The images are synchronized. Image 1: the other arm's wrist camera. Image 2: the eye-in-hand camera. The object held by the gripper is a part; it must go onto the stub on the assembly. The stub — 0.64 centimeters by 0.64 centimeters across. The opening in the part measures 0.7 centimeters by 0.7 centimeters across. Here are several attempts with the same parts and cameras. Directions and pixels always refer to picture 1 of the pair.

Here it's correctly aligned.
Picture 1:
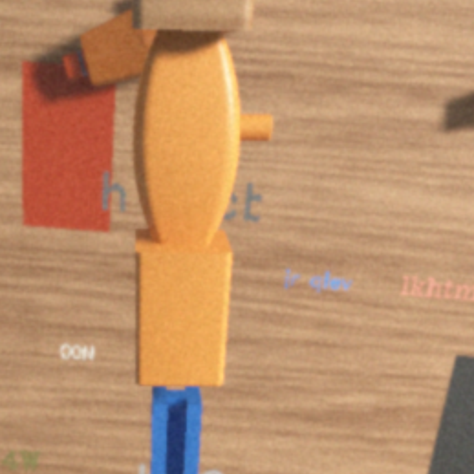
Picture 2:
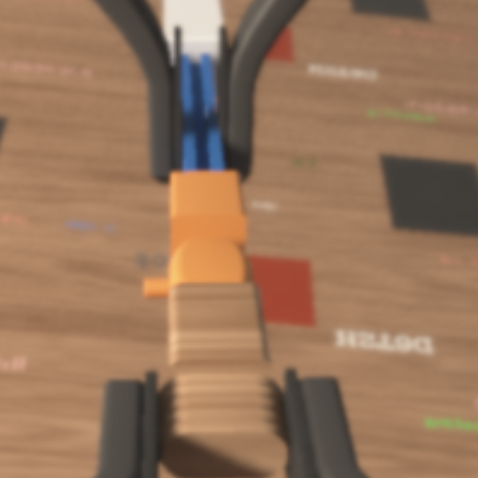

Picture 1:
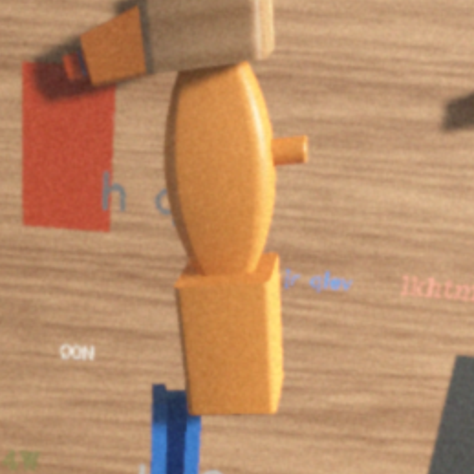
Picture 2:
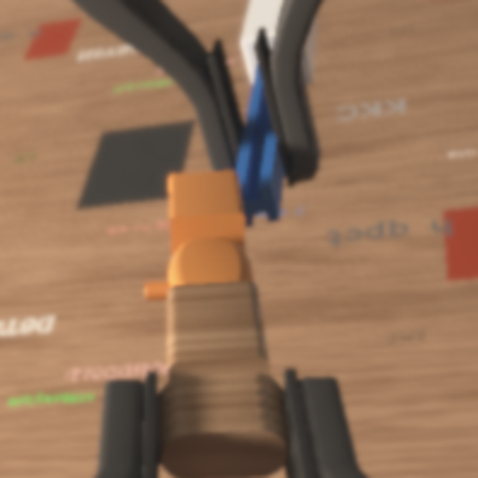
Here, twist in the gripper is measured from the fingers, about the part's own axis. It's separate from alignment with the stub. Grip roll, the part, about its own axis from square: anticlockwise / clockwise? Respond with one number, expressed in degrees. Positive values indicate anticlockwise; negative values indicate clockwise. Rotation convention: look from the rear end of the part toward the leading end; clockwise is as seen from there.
2.9

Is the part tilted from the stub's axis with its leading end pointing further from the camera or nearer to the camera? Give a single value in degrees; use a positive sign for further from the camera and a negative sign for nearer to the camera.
1.1

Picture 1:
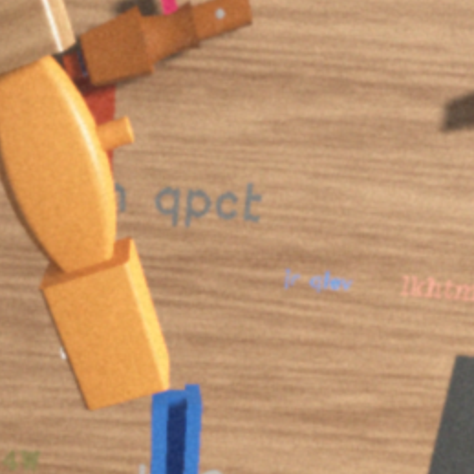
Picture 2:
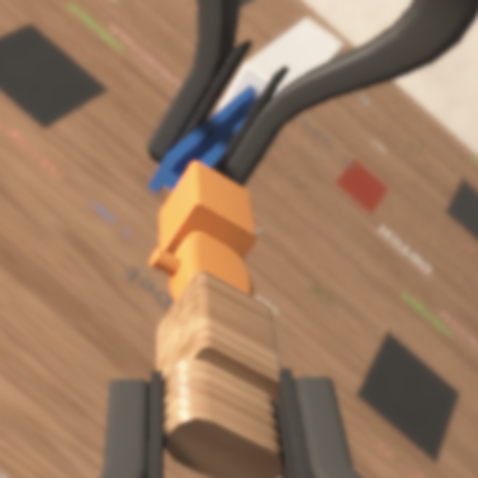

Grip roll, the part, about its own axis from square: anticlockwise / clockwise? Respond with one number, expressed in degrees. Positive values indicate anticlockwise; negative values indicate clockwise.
-31.9

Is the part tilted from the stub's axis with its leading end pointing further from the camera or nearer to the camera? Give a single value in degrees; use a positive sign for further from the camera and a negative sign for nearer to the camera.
1.5

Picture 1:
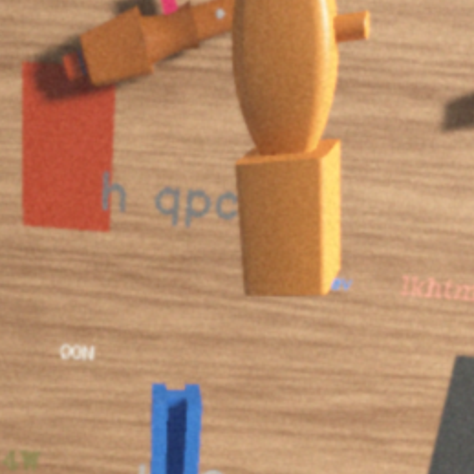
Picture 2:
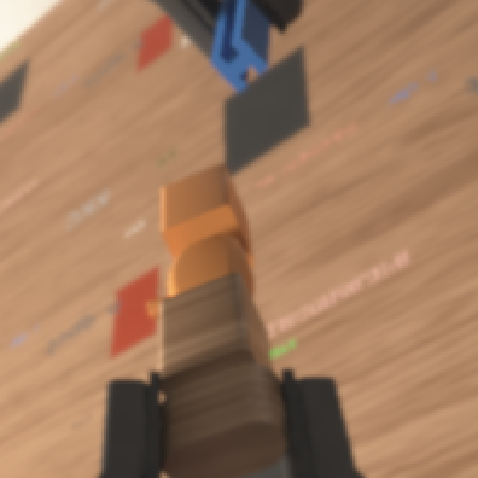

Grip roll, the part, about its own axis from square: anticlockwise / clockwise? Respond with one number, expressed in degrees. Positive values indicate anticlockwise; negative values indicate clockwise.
22.9

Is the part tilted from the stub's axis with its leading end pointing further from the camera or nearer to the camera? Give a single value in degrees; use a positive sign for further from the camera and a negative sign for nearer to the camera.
1.5

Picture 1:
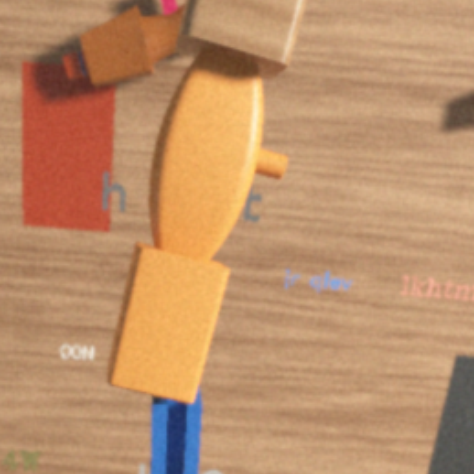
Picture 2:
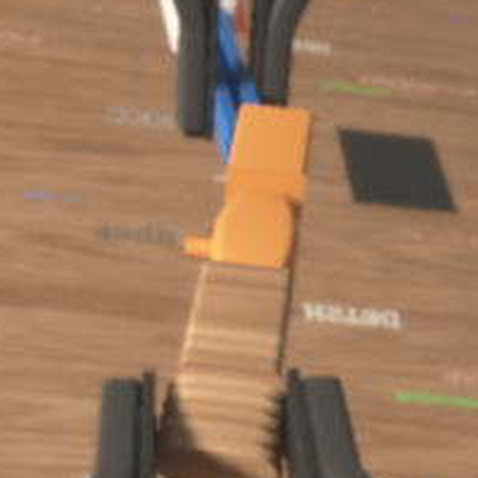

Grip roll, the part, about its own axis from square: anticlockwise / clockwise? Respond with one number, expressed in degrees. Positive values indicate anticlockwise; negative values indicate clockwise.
-1.1

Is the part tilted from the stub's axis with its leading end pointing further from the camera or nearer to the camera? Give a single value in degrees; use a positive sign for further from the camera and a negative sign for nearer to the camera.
-12.0
